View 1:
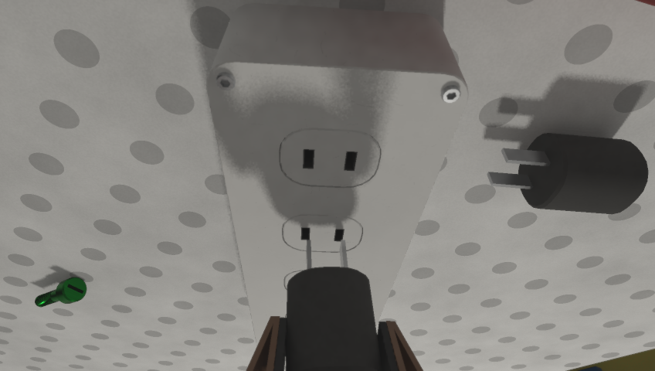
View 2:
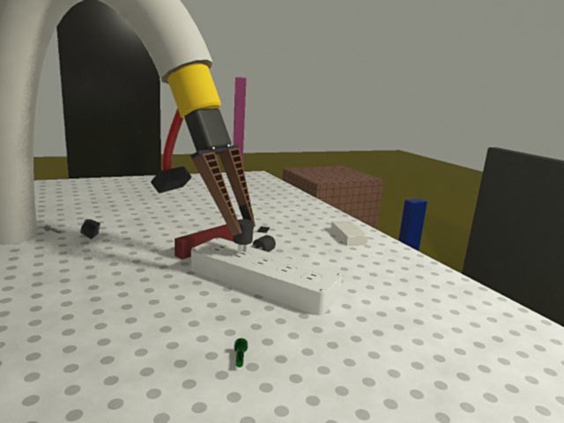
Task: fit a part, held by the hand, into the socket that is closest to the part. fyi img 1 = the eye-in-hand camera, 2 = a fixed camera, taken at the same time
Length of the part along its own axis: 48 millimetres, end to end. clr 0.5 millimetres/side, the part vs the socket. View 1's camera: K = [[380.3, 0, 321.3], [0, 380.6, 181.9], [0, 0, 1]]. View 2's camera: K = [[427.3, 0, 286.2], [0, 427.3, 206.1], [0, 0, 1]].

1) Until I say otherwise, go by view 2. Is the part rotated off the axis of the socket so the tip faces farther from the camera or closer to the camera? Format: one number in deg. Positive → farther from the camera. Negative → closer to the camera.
-3
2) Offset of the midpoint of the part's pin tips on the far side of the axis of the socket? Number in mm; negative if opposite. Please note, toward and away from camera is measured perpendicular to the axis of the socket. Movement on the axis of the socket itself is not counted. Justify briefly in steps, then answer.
View 2: tip at [241, 252], socket at [240, 254]
View 1: tip at [325, 244], socket at [322, 234]
Let g be the gap along the axis, d the offset away from view 2's camera, and s the offset to the right in view 2
s ≈ 1.8 mm
In view 2 it looks 3.1 mm out along the axis: 0.92 g + 0.4 d = 3.1
In view 1 it looks 1.2 mm across the axis (right is positive): 0.85 d + 0.53 s = 1.2
Solving: g = 3.2 mm, d = 0.3 mm
Final answer: 0.3
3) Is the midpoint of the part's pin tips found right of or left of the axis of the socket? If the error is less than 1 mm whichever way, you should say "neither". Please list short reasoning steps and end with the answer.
Tip at [241, 252], socket at [240, 254]
Gap along the axis ≈ 3.3 mm
Pushed straight in, it lands at [241, 254]
Its miss has a component of 1.2 px right
Scale that way ≈ 0.68 px/mm
Offset = 1.2 / 0.68 = 1.8 mm
Final answer: right
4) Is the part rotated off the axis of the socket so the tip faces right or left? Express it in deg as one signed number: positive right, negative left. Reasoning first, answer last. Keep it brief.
Tip at [241, 252]
30 mm back along its center line: [243, 233]
If it were straight, that would be at [242, 233]
The difference has a component of 0.6 px right
At about 0.69 px/mm, that's 0.6 / 0.69 = 0.9 mm
Its back end leans asin(0.9 / 30) = 2° that way, so its tip points left
Final answer: -2
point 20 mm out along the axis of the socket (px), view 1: [321, 283]
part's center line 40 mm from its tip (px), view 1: [332, 355]
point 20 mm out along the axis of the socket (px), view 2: [241, 242]
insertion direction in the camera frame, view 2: [-0.07, 0.95, 0.29]
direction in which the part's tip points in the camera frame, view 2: [-0.10, 0.97, 0.24]
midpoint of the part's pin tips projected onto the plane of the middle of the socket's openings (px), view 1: [325, 236]
